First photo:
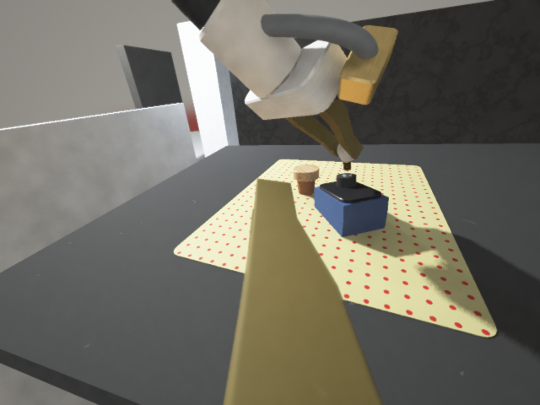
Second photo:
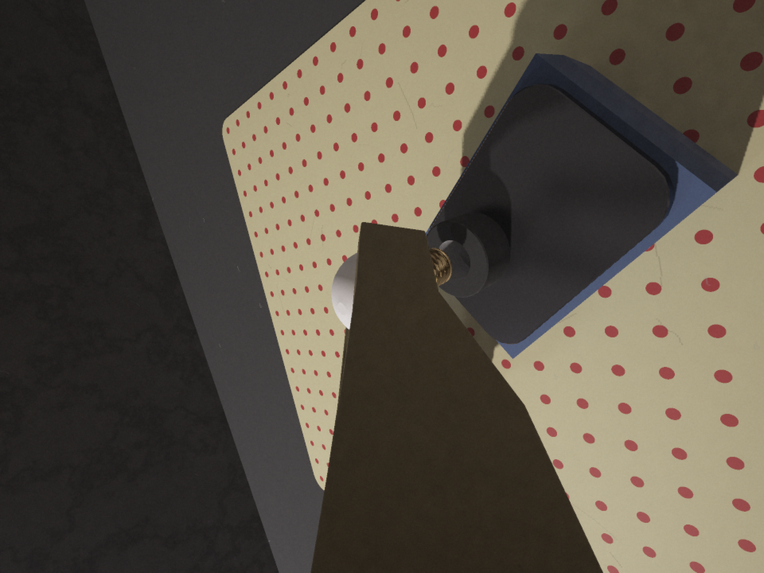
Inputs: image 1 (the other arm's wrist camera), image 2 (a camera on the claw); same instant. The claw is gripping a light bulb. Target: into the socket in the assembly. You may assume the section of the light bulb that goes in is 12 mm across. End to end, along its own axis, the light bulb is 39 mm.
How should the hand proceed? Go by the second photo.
It's lined up and straight, so guide it straight in.
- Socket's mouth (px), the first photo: [346, 175]
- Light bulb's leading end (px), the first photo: [346, 169]
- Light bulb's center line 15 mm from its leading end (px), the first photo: [346, 158]
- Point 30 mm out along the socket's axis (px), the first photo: [346, 152]
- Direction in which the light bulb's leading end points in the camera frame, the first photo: [0.10, 0.93, 0.35]
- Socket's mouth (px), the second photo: [453, 260]
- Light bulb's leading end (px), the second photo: [438, 265]
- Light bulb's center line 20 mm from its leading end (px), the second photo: [393, 285]
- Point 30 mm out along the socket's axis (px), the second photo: [387, 290]
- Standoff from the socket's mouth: 0.74 cm
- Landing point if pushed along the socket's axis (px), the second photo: [452, 259]
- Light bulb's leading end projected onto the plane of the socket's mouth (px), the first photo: [346, 175]
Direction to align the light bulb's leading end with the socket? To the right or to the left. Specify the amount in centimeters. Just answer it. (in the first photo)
0.05 cm left
